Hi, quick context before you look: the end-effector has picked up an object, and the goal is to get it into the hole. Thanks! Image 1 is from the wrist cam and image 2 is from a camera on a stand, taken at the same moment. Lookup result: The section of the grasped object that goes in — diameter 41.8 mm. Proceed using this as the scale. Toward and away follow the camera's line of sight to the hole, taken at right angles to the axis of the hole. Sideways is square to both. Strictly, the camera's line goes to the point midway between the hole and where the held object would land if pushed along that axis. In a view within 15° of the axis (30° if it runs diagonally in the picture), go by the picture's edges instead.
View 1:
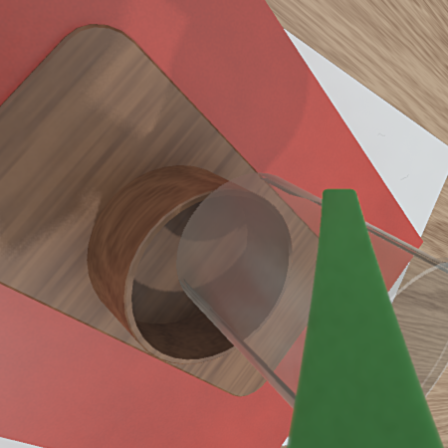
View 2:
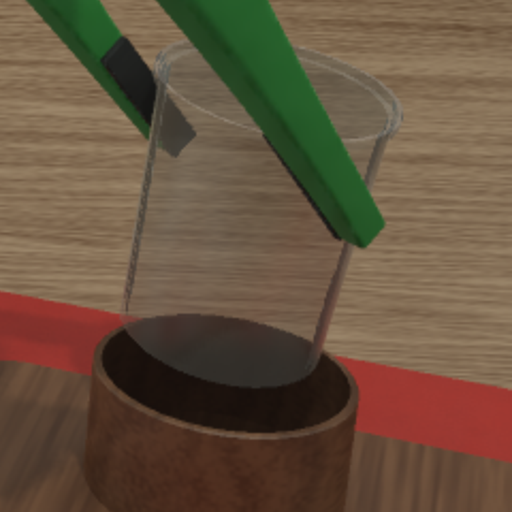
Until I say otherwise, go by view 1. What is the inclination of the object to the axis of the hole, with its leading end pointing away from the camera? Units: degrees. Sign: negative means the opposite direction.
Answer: -6
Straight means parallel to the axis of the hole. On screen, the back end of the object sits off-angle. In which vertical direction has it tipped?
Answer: Down
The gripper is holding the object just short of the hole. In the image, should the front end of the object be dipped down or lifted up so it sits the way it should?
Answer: down
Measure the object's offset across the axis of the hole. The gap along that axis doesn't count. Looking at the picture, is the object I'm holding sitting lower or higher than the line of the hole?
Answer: higher
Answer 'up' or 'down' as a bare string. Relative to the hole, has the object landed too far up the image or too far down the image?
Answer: up
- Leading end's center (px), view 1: [244, 243]
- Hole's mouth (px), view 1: [218, 280]
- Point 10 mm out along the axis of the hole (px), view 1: [238, 294]
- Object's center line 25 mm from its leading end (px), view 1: [302, 286]
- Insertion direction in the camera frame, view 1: [-0.67, -0.34, 0.66]
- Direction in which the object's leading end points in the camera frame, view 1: [-0.68, -0.44, 0.58]
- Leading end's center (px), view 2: [218, 331]
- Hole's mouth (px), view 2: [224, 371]
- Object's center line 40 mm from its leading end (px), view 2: [257, 166]
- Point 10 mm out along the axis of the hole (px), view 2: [228, 328]
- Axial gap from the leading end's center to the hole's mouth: 2.8 mm
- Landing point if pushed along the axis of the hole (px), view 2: [217, 342]
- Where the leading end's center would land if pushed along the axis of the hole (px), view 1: [238, 239]
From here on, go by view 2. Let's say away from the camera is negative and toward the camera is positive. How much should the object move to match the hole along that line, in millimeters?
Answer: +12.7 mm
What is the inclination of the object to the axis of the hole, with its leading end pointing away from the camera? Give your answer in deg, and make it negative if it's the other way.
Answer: 4
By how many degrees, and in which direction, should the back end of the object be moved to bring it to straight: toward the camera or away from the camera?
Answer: 4°, away from the camera
